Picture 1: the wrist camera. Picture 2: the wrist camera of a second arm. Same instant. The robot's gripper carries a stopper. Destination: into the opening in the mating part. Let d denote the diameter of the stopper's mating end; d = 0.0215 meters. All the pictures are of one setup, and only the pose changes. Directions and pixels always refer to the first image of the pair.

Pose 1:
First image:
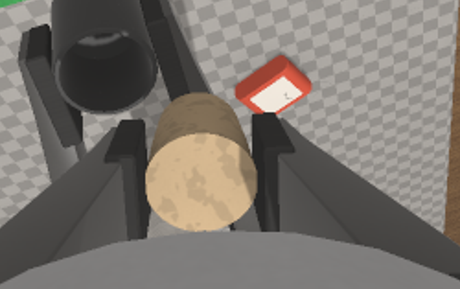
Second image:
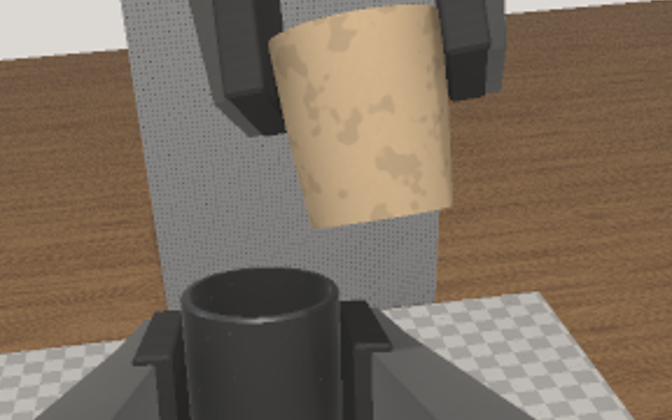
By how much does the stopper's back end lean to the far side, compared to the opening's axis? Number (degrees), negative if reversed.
-13.5

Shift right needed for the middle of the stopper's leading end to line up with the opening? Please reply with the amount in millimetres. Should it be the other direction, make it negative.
-18

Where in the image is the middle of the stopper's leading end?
(198, 130)

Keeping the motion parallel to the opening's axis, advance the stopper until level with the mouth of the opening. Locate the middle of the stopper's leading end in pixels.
(187, 95)

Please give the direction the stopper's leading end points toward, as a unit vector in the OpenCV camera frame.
[-0.06, -0.42, 0.91]

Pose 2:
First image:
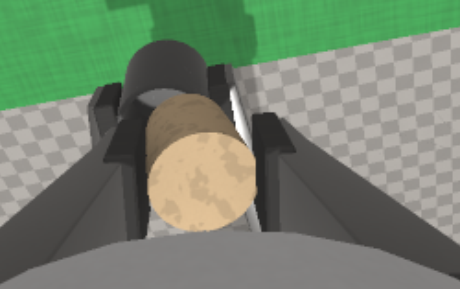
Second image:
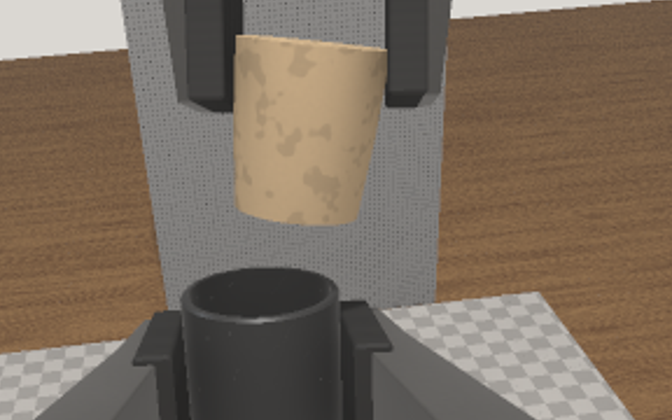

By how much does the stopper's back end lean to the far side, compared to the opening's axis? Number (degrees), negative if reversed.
-2.8

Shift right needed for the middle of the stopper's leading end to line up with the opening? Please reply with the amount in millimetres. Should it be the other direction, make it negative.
-5

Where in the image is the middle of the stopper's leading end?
(187, 131)

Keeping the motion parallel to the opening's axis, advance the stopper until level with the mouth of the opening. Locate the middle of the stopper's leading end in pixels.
(186, 109)

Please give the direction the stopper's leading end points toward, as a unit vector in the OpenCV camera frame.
[-0.19, -0.40, 0.90]
